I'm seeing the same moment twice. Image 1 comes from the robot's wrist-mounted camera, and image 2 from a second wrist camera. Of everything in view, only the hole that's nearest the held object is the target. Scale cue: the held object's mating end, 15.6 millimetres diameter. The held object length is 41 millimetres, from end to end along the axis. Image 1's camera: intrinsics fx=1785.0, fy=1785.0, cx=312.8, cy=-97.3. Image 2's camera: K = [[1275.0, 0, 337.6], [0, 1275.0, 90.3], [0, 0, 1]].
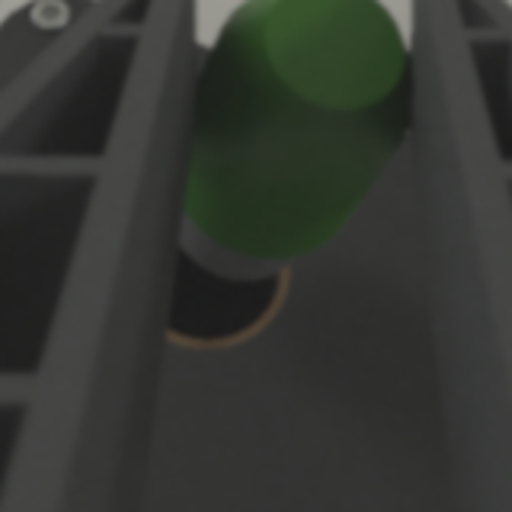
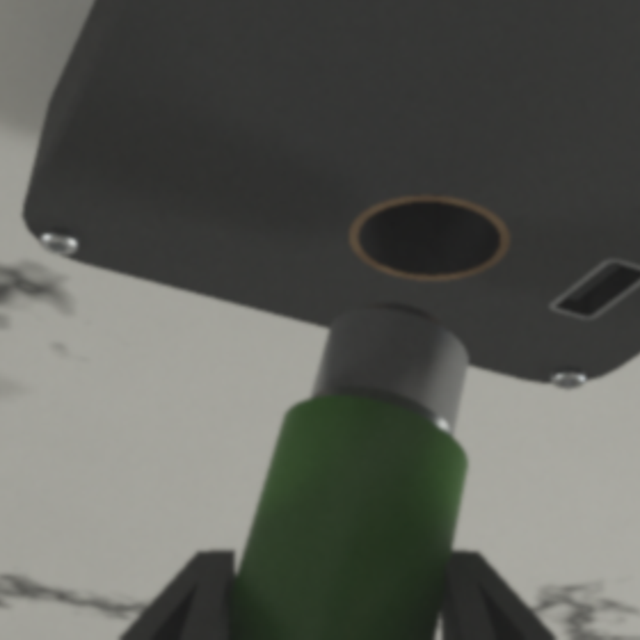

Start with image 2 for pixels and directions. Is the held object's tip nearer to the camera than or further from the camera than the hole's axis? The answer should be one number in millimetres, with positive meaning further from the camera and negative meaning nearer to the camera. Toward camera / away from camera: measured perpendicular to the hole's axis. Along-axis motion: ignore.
1.1
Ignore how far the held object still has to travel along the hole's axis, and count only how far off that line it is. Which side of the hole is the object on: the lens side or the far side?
the far side
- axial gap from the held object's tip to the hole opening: 11.2 mm
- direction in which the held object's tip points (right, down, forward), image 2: [0.24, -0.73, 0.64]
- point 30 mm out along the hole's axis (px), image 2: [424, 495]
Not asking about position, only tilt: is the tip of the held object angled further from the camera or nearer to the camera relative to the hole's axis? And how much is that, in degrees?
further, 3.6 deg
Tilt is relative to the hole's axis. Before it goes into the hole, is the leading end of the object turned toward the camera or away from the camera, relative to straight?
away
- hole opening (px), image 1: [207, 270]
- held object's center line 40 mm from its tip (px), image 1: [331, 49]
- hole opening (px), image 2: [429, 239]
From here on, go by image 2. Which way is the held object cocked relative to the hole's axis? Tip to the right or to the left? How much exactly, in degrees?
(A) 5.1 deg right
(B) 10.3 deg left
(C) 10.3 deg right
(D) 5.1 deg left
C
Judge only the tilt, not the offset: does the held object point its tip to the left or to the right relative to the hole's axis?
right
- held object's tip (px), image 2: [402, 330]
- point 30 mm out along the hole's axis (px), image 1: [214, 143]
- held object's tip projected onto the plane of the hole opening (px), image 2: [405, 243]
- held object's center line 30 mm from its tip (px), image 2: [337, 598]
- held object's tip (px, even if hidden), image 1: [235, 218]
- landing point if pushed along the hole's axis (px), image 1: [232, 261]
